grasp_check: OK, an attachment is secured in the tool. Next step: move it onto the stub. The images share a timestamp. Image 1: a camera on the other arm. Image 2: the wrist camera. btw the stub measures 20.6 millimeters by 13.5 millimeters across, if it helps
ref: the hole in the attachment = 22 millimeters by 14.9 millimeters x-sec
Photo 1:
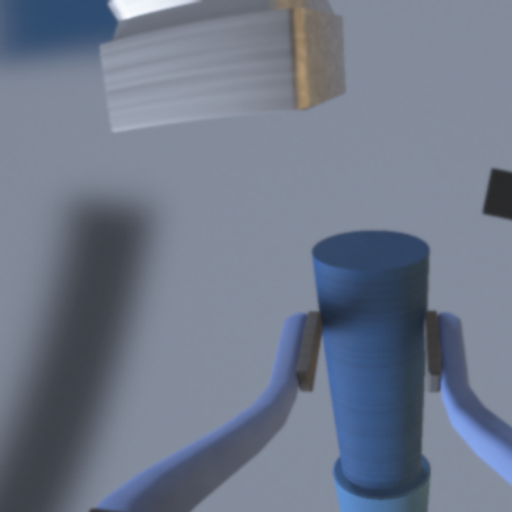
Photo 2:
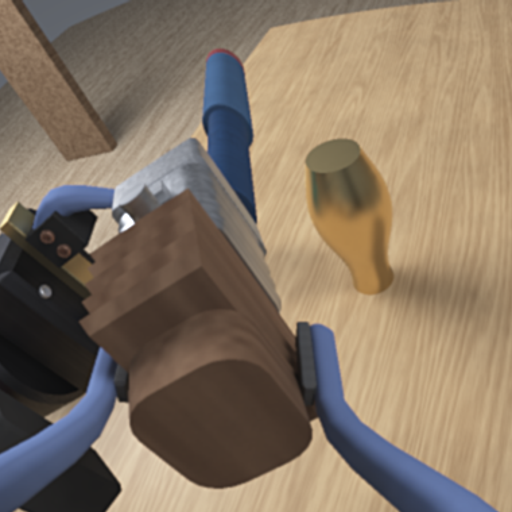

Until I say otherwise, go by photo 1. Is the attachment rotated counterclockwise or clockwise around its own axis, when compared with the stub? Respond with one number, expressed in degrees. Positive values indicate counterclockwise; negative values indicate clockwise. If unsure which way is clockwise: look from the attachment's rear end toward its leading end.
-6
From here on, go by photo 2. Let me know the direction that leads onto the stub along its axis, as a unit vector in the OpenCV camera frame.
[-0.03, -0.72, 0.69]
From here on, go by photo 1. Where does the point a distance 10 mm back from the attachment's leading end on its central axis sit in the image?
(227, 46)
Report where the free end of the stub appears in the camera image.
(370, 248)
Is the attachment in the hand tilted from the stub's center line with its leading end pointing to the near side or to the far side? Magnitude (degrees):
Near side, 9 degrees
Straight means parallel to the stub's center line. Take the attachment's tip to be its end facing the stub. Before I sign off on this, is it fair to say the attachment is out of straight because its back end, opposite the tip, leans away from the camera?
Yes
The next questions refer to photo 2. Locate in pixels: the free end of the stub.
(231, 211)
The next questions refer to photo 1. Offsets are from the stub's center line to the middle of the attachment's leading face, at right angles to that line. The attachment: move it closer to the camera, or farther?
Closer
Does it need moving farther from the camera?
No.
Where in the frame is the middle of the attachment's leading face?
(232, 107)
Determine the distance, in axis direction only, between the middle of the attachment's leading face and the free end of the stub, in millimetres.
26.2 mm
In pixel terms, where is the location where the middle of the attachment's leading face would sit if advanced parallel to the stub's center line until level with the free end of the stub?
(255, 248)
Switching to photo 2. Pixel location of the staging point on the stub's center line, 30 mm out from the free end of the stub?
(234, 270)
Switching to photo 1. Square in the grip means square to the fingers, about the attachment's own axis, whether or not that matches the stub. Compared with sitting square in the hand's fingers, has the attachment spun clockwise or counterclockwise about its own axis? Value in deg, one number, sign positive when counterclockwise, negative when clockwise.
30
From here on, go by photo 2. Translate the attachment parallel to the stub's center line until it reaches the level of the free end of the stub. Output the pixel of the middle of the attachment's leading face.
(191, 163)
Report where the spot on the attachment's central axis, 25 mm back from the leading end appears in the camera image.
(195, 258)
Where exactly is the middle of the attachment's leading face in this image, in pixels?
(187, 209)
